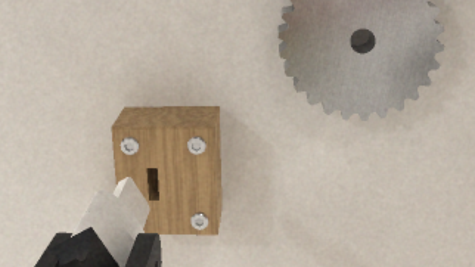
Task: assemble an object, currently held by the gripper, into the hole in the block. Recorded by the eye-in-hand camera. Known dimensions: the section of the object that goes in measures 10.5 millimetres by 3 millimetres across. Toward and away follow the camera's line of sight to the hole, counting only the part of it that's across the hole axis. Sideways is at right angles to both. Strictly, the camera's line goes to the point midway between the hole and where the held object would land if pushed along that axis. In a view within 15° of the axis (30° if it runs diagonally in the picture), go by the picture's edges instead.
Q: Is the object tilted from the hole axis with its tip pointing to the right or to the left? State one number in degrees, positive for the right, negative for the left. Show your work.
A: Tip at (135, 192)
30 mm back along its center line: (113, 246)
If it were straight, that would be at (113, 246)
The difference has a component of 0.0 px to the left
At about 4.47 px/mm, that's 0.0 / 4.47 = 0.0 mm
Its back end leans asin(0.0 / 30) = 0° that way
So: 0

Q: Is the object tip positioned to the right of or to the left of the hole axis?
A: Left

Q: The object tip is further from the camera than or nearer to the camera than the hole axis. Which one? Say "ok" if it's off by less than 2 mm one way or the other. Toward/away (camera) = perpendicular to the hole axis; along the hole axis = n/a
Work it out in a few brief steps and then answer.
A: Tip at (135, 192), hole at (153, 184)
Gap along the axis ≈ 27.8 mm
Pushed straight in, it lands at (151, 155)
Its miss has a component of 26.5 px nearer to the camera
Scale that way ≈ 3.07 px/mm
Offset = 26.5 / 3.07 = 8.6 mm
So: Nearer

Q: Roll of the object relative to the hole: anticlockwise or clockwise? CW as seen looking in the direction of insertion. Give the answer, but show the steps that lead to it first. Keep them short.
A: Across its tip, its midline runs from (127, 179) to (144, 205)
Matched to the hole, that would run from (134, 177) to (137, 207)
So it's rolled about 29° anticlockwise
So: Anticlockwise

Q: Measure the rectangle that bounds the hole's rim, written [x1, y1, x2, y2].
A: [146, 167, 159, 200]

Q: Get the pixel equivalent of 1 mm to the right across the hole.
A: 3.3

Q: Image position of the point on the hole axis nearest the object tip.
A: (138, 224)
